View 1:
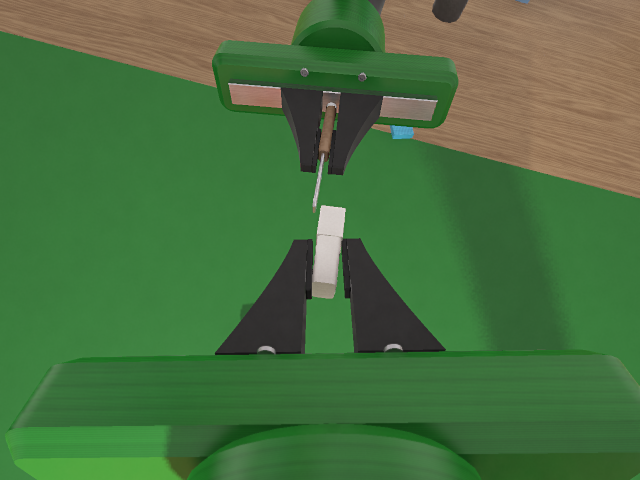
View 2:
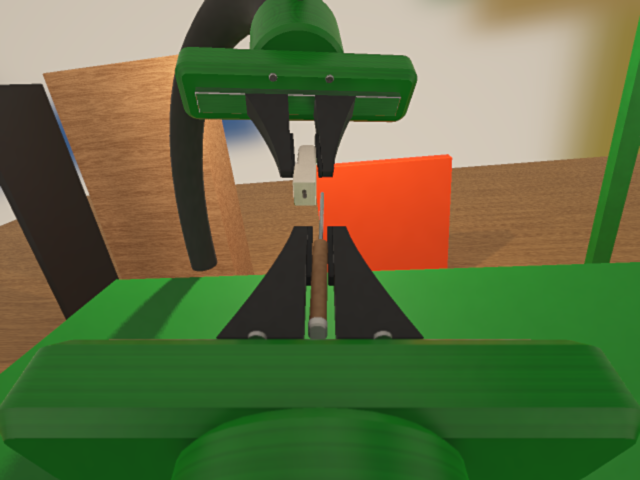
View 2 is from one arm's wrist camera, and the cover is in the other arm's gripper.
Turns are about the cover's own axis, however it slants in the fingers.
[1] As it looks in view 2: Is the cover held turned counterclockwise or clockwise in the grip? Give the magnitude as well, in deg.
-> counterclockwise, 5 degrees
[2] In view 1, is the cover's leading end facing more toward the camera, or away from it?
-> away
